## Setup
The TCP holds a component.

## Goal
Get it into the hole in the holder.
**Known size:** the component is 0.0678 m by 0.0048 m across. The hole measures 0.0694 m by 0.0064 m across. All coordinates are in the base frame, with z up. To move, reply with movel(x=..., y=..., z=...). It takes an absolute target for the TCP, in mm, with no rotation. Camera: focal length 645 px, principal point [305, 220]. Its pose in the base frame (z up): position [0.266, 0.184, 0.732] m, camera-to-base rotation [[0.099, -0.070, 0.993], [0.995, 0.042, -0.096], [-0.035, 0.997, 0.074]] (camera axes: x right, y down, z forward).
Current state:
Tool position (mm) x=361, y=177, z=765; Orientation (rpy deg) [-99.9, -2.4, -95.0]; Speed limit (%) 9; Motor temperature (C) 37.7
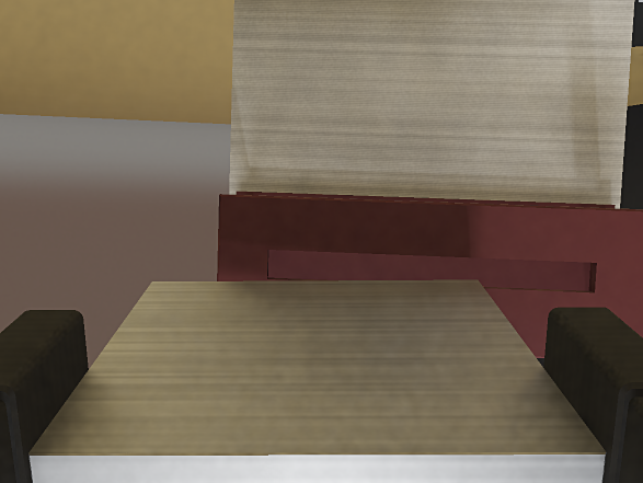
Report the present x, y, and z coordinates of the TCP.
x=361, y=177, z=765
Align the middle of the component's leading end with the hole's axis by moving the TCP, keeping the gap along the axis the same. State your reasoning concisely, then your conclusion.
Now at x=361, y=177, z=765
Move by x=1, y=24, z=-5
x: 361 + 1 = 362
y: 177 + 24 = 201
z: 765 - 5 = 760
Answer: movel(x=362, y=201, z=760)
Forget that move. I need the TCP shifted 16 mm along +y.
movel(x=361, y=193, z=765)
